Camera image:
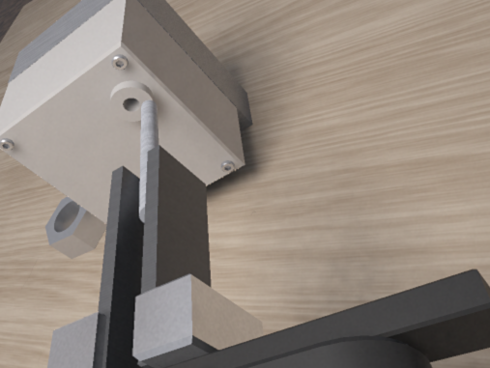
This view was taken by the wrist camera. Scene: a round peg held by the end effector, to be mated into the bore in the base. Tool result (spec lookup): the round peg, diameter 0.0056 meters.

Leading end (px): (149, 107)
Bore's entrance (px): (131, 104)
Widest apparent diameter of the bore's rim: 17 px
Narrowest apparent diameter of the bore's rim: 14 px
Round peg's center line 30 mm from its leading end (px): (149, 145)
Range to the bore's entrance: 20.5 cm
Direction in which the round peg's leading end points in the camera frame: [-0.05, -0.47, 0.88]
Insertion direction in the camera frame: [-0.01, -0.69, 0.72]
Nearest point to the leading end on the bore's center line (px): (130, 123)
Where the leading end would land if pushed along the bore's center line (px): (149, 89)

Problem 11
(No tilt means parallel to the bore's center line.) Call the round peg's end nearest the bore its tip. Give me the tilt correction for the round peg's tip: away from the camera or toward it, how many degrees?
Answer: Toward the camera, 15°

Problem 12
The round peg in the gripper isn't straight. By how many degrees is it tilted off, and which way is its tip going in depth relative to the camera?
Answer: 15°, tip away from the camera

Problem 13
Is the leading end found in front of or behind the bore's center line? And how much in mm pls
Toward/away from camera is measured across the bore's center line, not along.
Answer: In front, 8 mm
